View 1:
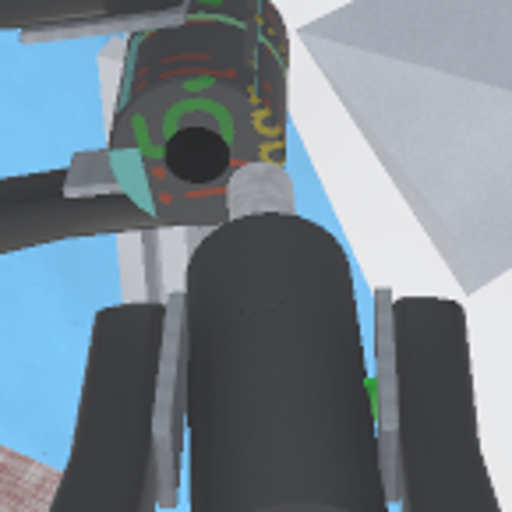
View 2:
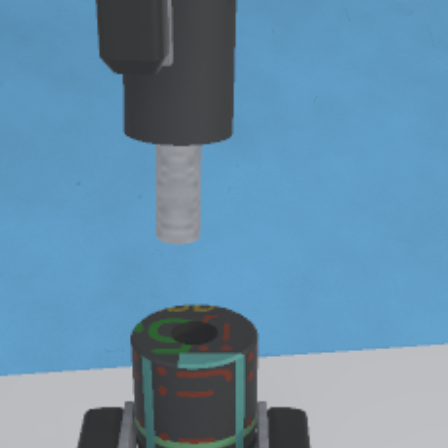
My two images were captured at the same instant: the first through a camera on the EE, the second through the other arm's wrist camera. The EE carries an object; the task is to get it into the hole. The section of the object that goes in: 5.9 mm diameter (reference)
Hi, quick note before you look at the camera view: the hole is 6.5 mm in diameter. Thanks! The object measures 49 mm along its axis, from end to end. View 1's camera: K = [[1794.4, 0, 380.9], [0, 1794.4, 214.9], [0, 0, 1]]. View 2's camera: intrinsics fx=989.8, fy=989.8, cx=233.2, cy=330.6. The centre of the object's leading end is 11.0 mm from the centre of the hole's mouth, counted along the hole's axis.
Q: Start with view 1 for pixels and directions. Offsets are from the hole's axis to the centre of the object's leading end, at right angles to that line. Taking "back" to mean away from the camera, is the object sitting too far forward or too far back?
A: too far forward
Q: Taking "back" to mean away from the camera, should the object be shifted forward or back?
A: back
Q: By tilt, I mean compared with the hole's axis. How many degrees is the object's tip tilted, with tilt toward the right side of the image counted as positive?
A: -4°
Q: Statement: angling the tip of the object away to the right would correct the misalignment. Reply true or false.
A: true
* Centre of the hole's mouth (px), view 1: [196, 155]
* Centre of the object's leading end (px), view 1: [260, 187]
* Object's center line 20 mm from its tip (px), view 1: [272, 322]
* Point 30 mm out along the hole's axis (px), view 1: [175, 344]
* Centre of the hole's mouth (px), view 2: [194, 332]
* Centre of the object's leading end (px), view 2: [178, 237]
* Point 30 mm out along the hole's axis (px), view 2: [189, 115]
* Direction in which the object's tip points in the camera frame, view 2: [-0.03, 0.90, 0.43]
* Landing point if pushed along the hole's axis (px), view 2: [180, 308]
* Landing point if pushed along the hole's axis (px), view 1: [263, 126]
